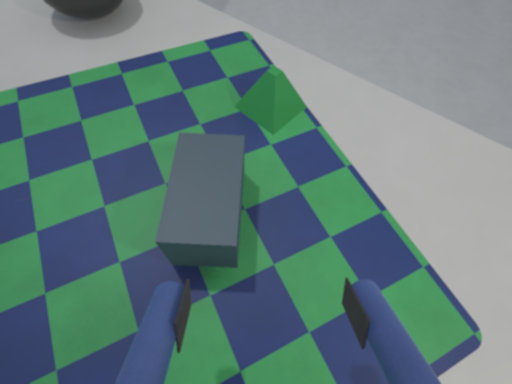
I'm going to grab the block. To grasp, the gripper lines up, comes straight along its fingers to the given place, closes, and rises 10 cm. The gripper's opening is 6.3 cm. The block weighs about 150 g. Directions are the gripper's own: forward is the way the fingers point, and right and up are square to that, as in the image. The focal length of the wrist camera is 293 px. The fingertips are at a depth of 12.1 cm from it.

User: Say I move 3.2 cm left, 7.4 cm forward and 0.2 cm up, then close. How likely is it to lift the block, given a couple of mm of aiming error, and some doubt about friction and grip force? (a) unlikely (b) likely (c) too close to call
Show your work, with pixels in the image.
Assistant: Open fingertips: (159, 213) and (257, 213)
Their height above the table: 3.0 cm
Way in: clear.
The fingers overlap it by 3.0 cm from their tips.
Width at the pads: 4.5 cm
Once gripped, the pads press on it head-on.
Weight: about 150 g
Center of mass: (208, 200)
The pads can hold that.
Answer: b
